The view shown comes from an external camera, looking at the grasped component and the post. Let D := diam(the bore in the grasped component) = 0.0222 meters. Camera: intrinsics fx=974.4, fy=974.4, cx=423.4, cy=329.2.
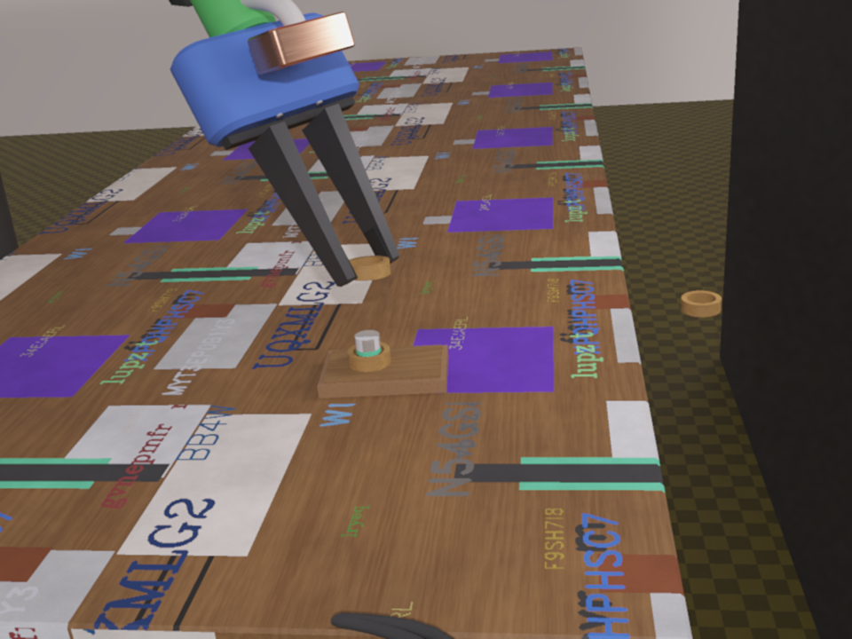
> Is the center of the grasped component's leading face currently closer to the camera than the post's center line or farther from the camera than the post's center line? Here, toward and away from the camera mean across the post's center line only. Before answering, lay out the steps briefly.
Leading end at (368, 275), post at (367, 335)
Gap along the axis ≈ 47.2 mm
Pushed straight on, it lands at (375, 337)
Its miss has a component of 3.5 px closer to the camera
Scale that way ≈ 0.58 px/mm
Offset = 3.5 / 0.58 = 6.0 mm
=> closer
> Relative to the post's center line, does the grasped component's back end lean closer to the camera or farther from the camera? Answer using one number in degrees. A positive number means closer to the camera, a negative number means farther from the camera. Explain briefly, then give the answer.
If it were straight, the grasped component would be seen about 70° from end-on
It's seen about 76° from end-on
Its back end leans 76 - 70 = 6° farther from the camera, so its leading end points closer to the camera
=> -6
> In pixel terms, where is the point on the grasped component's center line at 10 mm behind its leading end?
(367, 261)
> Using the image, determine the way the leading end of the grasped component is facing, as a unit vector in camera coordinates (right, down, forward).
[0.07, 0.95, 0.30]
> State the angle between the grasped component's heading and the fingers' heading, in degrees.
28
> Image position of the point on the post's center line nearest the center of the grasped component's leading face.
(360, 273)
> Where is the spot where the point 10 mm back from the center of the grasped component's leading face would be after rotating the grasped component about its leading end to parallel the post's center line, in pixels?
(367, 261)
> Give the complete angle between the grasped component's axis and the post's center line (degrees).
7
